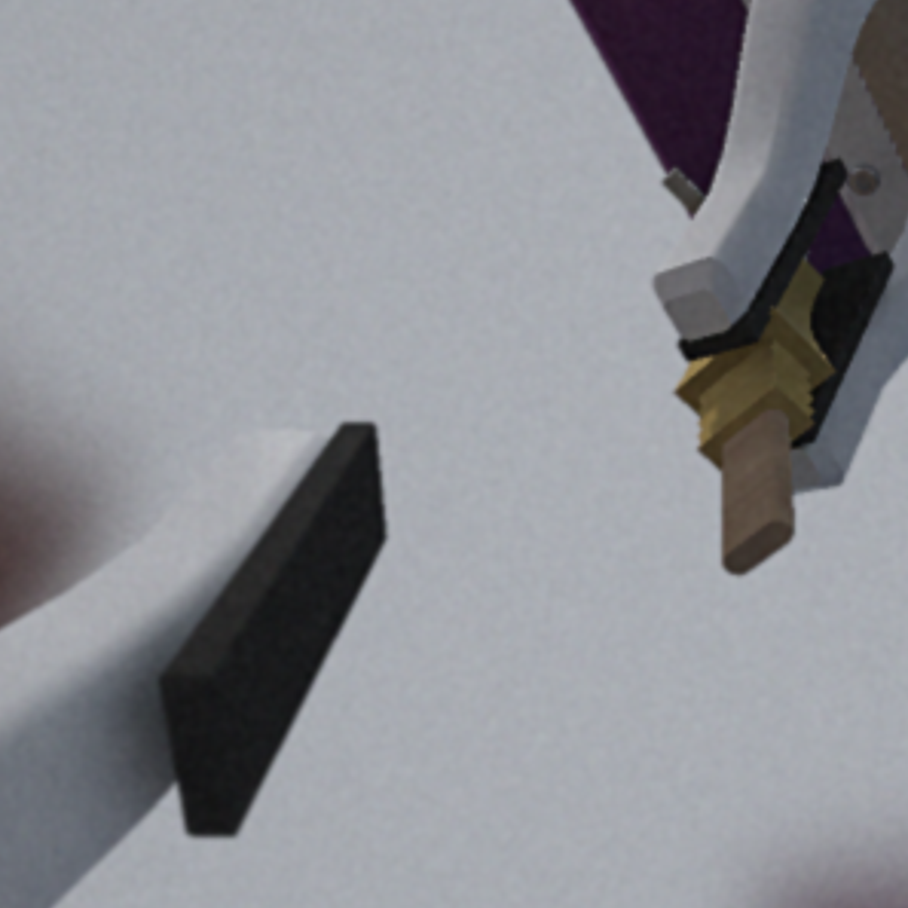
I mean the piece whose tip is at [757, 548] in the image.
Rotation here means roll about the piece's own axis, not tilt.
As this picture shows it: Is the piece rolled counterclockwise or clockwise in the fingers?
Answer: Counterclockwise

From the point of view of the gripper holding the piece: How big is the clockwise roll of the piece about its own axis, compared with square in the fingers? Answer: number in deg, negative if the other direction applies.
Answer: 15
